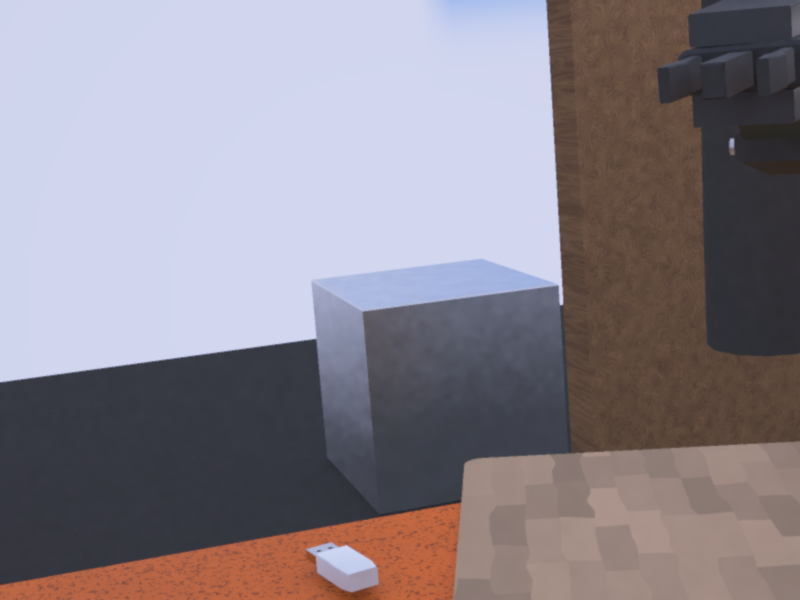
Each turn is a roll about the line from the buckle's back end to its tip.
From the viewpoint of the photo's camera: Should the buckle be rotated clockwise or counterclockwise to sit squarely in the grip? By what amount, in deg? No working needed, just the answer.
clockwise, 1 degree

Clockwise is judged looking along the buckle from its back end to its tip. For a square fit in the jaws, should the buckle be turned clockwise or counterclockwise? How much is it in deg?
counterclockwise, 1 degree
